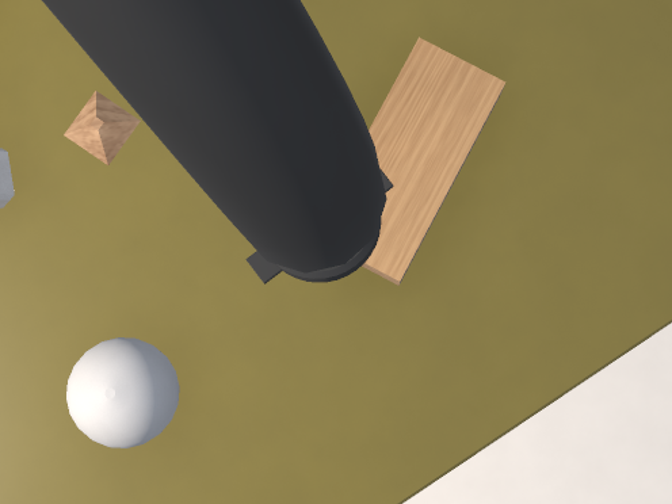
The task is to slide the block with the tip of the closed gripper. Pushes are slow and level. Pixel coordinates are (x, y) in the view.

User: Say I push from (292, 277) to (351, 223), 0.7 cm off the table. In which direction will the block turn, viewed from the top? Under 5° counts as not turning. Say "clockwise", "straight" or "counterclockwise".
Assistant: straight
